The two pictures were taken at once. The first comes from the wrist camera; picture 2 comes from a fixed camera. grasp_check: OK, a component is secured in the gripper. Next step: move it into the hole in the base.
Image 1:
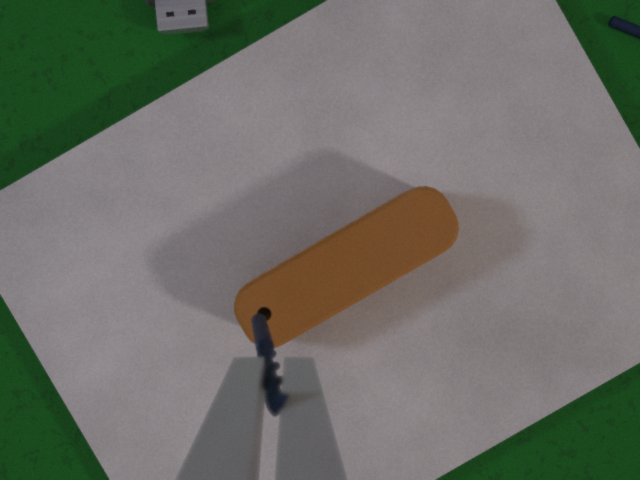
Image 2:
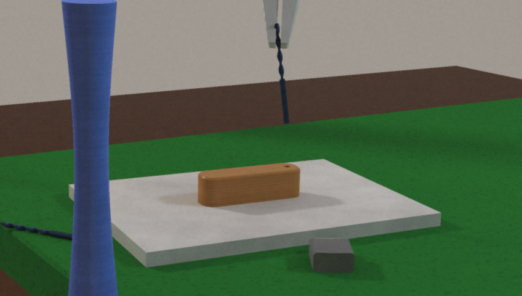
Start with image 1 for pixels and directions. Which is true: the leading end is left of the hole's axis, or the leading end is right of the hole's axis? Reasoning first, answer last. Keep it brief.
Leading end at (258, 320), hole at (264, 314)
Gap along the axis ≈ 26.3 mm
Pushed straight in, it lands at (267, 305)
Its miss has a component of 3.7 px right
Scale that way ≈ 3.88 px/mm
Offset = 3.7 / 3.88 = 1.0 mm
Answer: right
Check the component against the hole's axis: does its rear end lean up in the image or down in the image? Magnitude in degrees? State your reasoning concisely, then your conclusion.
Leading end at (258, 320)
50 mm back along its center line: (274, 386)
If it were straight, that would be at (226, 374)
The difference has a component of 13.0 px down in the image
At about 7.11 px/mm, that's 13.0 / 7.11 = 1.8 mm
Its rear end leans asin(1.8 / 50) = 2° that way, so its leading end points up in the image
Answer: down, 2°
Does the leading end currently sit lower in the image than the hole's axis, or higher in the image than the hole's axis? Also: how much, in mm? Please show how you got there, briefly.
Leading end at (258, 320), hole at (264, 314)
Gap along the axis ≈ 26.3 mm
Pushed straight in, it lands at (267, 305)
Its miss has a component of 8.7 px up in the image
Scale that way ≈ 3.87 px/mm
Offset = 8.7 / 3.87 = 2.2 mm
Answer: higher, 2.2 mm
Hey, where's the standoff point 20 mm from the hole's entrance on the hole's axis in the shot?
(257, 326)
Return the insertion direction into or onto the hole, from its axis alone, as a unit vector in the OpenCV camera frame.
[0.00, -0.02, 1.00]
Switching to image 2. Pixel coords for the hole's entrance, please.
(287, 166)
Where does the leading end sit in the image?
(286, 123)
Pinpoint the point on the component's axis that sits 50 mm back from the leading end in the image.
(278, 38)
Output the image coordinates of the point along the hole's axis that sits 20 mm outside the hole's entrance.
(288, 133)
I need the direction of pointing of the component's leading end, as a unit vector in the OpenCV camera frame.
[0.10, 0.98, 0.19]
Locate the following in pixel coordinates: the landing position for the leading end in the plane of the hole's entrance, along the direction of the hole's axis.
(285, 167)
